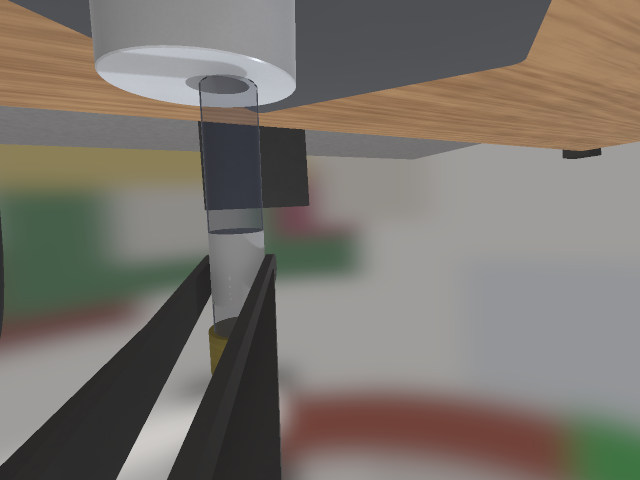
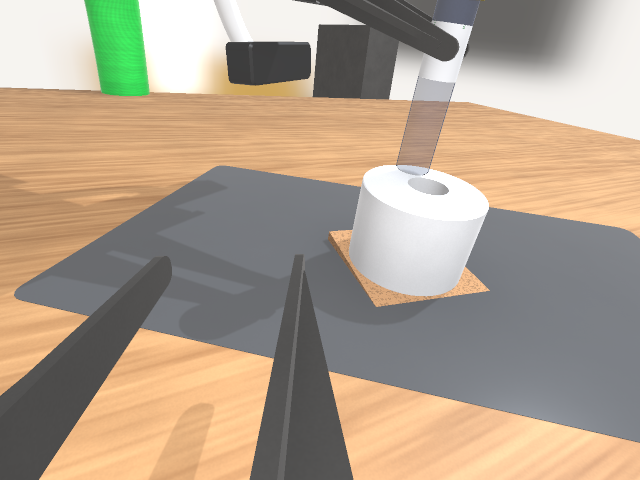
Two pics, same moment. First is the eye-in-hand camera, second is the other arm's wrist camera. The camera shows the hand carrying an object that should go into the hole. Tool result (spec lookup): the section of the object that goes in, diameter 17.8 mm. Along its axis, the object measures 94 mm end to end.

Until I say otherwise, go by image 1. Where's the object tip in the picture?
[228, 83]

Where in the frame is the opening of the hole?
[218, 85]

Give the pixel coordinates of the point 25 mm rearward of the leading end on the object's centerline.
[232, 164]

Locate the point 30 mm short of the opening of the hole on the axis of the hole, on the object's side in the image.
[221, 172]

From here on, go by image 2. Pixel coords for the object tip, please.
[411, 169]

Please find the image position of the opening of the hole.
[428, 186]

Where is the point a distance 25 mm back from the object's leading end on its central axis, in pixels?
[424, 123]

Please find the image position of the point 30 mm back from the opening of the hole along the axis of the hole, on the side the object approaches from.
[445, 128]

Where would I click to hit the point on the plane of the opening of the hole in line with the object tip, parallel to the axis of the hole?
[410, 174]

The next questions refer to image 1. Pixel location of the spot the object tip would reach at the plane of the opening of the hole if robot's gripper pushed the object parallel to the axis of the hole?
[228, 72]

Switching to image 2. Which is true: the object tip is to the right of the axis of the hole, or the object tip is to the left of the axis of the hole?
left

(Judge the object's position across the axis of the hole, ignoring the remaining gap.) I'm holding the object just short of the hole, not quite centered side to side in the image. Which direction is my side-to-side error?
Leftward.

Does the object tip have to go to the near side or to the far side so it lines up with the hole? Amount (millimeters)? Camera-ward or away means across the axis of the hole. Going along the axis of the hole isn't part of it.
near side, 10.1 mm

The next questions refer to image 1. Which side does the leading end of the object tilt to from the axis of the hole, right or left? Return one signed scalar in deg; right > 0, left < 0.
-1
